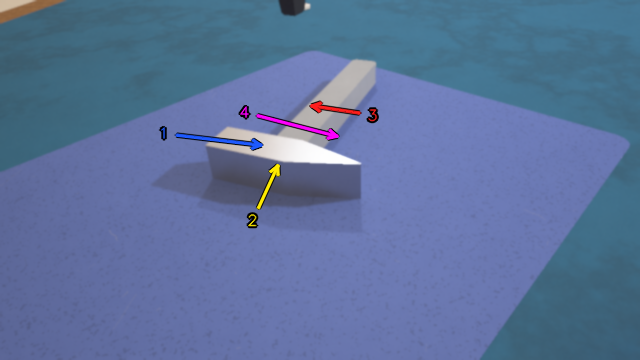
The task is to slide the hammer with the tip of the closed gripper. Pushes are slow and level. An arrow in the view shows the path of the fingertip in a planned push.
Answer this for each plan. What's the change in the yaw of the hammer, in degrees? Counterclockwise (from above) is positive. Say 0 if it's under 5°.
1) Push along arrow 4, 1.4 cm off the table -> -36
